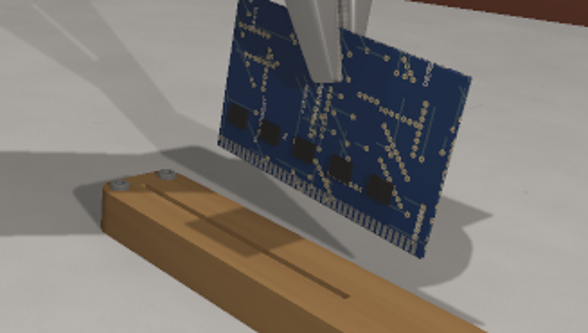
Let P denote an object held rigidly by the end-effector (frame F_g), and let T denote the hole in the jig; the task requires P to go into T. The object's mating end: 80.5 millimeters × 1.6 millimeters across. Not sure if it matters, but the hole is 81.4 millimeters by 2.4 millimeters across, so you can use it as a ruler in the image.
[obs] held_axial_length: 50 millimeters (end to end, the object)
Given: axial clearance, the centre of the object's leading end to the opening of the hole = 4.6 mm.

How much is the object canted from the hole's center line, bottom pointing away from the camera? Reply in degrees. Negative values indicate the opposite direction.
3
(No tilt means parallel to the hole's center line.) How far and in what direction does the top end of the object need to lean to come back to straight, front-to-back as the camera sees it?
3° away from the camera
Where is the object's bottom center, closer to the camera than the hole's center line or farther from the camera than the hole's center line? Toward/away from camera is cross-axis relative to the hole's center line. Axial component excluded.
farther
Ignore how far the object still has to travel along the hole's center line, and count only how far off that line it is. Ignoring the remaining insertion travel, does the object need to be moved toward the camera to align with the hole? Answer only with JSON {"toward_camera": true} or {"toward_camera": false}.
{"toward_camera": true}
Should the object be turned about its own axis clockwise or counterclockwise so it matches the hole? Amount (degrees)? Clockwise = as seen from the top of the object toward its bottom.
0°
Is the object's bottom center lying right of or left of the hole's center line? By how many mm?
19.8 mm right
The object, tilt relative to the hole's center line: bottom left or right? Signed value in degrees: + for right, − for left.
-3
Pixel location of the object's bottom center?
[310, 196]
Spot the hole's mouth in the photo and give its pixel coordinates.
[233, 234]
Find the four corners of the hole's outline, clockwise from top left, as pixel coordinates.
[141, 185], [148, 184], [347, 294], [341, 297]
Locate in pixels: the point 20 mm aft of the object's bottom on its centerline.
[322, 132]
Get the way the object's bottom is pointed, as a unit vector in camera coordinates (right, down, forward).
[-0.12, 0.89, 0.44]
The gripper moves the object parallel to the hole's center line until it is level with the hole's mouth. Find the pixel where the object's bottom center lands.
[308, 210]
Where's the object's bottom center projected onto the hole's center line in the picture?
[235, 218]
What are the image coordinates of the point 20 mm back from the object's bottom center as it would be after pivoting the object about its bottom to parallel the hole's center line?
[319, 130]
